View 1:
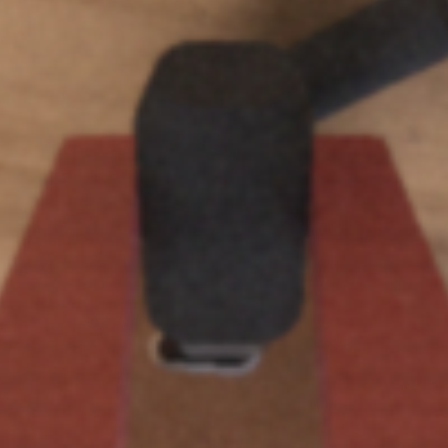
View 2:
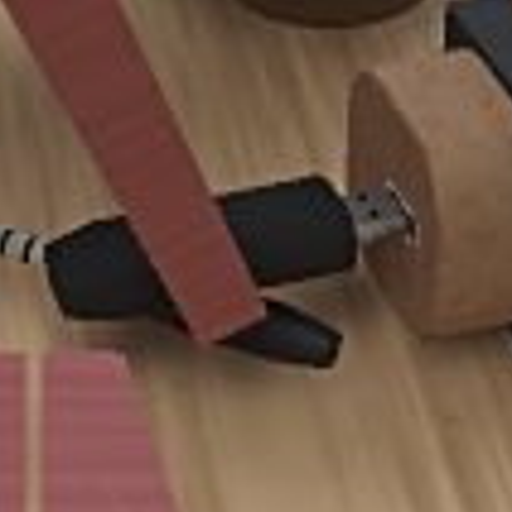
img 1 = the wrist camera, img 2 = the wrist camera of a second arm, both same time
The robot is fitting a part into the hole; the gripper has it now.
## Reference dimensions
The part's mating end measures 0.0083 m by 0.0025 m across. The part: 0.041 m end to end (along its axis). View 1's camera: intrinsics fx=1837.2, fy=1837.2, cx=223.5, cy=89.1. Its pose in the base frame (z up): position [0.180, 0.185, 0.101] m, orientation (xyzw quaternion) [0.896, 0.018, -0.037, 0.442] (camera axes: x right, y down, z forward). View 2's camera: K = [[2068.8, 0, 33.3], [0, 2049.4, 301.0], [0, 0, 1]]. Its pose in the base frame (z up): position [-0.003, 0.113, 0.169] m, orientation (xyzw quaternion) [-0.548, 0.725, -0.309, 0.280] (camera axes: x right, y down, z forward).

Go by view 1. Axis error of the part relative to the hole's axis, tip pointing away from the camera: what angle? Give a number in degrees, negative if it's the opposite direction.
0

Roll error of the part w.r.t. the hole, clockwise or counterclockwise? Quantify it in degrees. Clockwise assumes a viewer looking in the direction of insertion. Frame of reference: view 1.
5° counterclockwise

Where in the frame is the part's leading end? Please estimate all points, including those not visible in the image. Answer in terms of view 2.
[394, 209]

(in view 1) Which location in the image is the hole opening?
[204, 350]

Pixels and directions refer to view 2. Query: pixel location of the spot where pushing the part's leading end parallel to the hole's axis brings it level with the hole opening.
[395, 209]

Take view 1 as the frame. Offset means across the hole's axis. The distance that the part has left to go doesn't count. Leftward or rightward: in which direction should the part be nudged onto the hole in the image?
Leftward

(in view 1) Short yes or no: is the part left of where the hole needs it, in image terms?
No

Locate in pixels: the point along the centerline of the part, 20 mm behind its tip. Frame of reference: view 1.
[224, 226]

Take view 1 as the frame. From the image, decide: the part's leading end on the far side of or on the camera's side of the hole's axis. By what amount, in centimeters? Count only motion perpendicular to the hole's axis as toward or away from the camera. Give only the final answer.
0.04 cm to the far side

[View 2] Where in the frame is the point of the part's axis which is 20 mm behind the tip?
[230, 244]

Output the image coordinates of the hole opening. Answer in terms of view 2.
[401, 213]

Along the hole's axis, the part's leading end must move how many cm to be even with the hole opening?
0.01 cm

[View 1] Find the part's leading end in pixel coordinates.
[224, 345]

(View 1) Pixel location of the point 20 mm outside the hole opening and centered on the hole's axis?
[202, 232]

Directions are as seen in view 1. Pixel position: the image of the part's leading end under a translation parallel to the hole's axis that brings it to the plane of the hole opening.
[224, 346]

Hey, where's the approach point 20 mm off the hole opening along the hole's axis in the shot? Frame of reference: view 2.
[236, 248]
